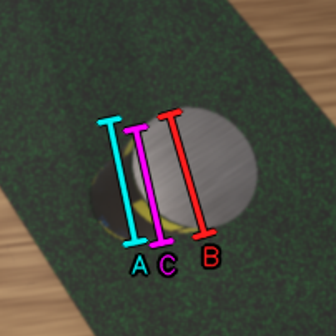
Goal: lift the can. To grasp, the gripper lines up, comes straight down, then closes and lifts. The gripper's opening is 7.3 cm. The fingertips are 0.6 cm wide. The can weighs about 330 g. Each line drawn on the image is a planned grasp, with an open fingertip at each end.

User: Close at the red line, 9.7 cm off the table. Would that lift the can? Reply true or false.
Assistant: true
